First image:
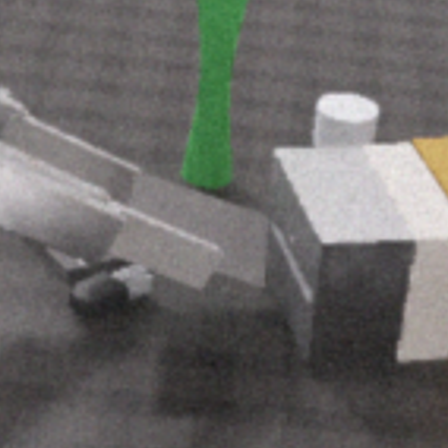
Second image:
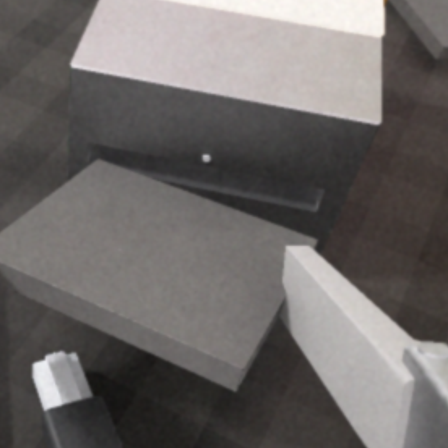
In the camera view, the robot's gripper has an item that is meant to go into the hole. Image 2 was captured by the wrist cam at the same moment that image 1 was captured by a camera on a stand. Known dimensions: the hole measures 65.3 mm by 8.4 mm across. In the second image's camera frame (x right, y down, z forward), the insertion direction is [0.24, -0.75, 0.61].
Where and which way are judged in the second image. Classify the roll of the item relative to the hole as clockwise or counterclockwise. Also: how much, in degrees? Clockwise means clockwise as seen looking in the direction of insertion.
Counterclockwise, 1°
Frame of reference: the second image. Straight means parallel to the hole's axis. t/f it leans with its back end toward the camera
true
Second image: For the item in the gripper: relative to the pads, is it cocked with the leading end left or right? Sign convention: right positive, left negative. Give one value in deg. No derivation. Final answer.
29
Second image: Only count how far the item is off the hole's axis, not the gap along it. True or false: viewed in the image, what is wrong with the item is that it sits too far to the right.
True
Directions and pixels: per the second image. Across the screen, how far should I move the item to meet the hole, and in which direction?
1.2 mm to the left
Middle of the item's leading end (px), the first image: (263, 257)
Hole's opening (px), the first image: (290, 253)
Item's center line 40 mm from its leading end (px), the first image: (170, 225)
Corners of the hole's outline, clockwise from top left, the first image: (271, 205), (311, 286), (309, 304), (270, 222)
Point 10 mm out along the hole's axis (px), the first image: (266, 254)
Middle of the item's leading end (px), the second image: (199, 207)
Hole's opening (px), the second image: (202, 177)
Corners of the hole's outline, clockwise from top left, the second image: (88, 142), (325, 189), (315, 211), (87, 165)
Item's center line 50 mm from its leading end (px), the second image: (117, 297)
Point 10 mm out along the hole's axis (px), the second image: (196, 201)
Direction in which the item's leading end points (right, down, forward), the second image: [0.48, -0.48, 0.73]
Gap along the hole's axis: 11.4 mm
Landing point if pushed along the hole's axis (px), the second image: (206, 179)
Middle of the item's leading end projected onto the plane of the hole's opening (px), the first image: (290, 256)
